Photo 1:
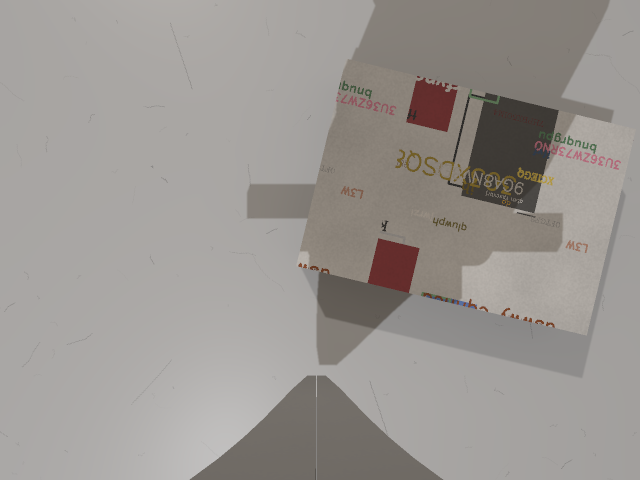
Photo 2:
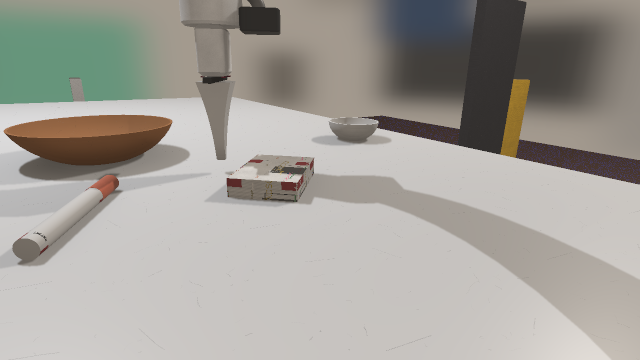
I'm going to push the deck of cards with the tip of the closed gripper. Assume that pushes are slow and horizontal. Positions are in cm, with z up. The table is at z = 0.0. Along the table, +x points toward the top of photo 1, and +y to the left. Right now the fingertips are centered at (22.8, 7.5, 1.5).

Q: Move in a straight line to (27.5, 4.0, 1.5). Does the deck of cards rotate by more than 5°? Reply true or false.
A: false

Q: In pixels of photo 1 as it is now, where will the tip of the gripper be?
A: (420, 249)

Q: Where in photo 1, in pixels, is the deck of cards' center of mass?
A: (456, 200)

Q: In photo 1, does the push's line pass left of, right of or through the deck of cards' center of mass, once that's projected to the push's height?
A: Through it
